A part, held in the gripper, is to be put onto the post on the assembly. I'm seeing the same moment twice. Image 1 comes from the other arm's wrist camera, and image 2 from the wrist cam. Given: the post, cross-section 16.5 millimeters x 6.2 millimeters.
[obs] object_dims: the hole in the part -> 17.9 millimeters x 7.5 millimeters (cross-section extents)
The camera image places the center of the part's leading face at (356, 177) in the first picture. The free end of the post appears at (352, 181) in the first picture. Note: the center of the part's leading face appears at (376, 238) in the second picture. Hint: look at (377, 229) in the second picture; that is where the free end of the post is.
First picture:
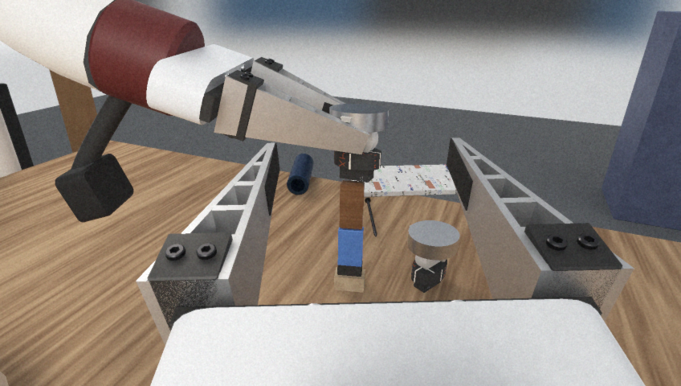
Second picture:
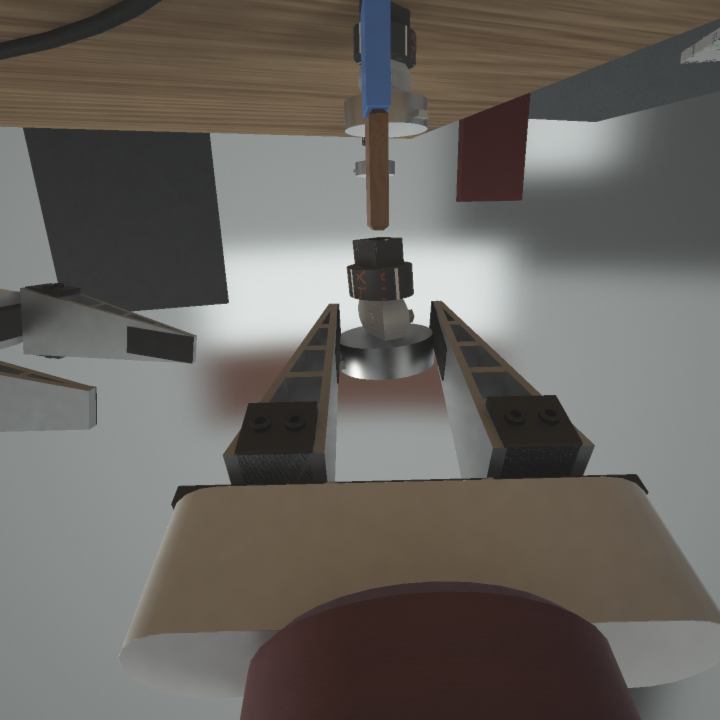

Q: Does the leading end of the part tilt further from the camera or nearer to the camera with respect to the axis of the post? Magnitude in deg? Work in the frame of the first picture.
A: nearer, 4°
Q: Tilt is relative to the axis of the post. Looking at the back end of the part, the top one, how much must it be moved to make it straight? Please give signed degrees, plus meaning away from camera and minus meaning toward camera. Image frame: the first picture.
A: -4°
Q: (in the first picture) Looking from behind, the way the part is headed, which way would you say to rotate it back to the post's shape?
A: Counterclockwise.
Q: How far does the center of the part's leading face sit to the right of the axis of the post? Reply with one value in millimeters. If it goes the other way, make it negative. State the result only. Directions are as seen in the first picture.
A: 2.8
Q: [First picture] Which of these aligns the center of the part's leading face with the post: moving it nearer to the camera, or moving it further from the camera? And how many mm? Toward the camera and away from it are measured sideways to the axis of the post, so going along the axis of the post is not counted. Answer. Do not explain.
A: further, 0.5 mm
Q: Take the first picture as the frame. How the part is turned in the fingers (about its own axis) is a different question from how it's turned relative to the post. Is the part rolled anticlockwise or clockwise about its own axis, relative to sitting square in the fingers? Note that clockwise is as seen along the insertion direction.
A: clockwise
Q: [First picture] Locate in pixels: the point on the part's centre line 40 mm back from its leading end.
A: (358, 119)
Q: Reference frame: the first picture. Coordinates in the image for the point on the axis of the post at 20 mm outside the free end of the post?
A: (353, 154)
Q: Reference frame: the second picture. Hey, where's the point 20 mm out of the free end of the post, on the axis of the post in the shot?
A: (378, 286)
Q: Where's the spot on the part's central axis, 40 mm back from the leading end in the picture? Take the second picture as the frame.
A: (384, 344)
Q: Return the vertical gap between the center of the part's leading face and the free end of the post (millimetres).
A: 3.1 mm
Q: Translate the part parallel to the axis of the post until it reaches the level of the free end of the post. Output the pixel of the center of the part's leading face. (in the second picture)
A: (376, 229)
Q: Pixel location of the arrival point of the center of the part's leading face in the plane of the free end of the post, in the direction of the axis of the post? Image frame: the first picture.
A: (356, 182)
